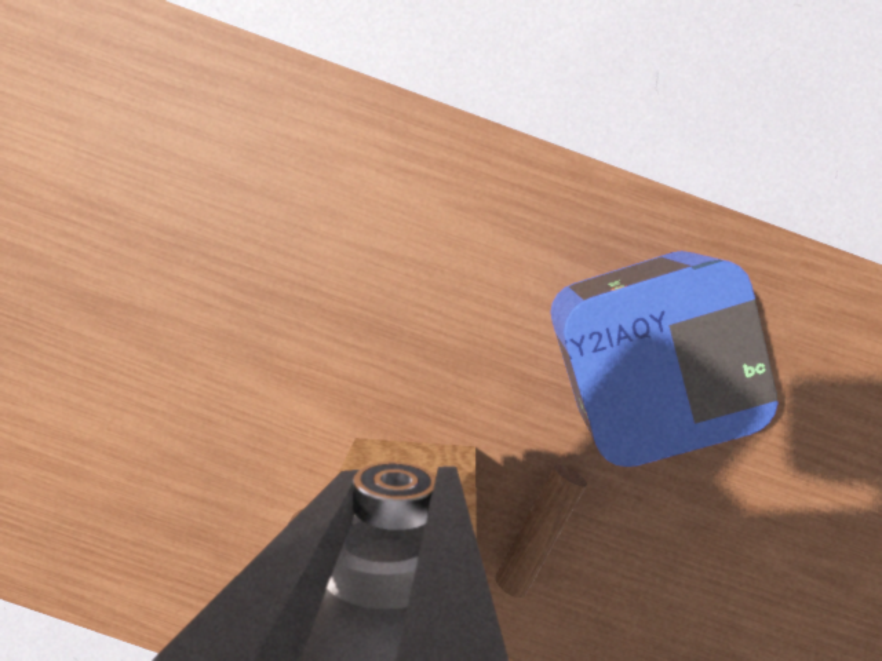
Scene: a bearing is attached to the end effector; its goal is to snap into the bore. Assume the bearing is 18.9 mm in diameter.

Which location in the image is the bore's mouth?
[386, 534]
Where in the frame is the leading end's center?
[393, 507]
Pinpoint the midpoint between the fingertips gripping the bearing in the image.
[400, 477]
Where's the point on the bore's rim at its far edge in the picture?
[388, 512]
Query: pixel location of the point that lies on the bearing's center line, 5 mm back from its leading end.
[395, 487]
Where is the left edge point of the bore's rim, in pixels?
[343, 533]
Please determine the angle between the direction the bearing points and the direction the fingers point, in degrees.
90
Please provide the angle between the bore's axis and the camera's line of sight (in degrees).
59
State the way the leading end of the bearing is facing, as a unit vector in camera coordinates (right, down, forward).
[-0.08, 0.97, 0.21]
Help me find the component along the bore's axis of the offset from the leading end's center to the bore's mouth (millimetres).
5
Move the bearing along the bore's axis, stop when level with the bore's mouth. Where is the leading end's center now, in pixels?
[393, 526]
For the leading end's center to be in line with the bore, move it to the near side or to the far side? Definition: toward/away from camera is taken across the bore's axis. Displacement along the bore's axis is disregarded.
near side
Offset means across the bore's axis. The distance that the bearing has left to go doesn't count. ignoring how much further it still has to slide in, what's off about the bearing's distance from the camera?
it's too far
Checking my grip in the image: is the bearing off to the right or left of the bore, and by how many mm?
Right, 1 mm
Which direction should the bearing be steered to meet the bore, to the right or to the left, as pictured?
It should be steered to the left.
